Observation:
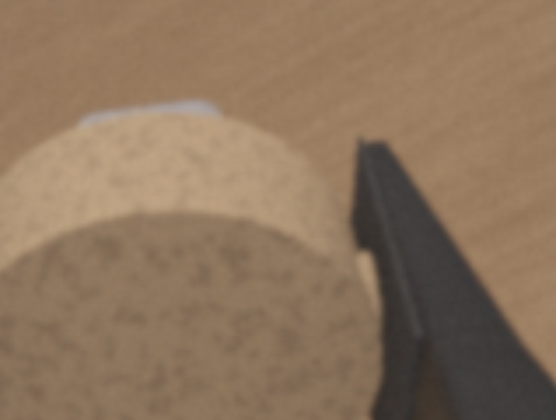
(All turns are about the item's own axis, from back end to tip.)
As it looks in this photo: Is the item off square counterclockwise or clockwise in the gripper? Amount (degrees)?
8° counterclockwise

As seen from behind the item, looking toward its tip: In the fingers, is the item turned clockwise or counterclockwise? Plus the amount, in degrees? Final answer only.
8° counterclockwise
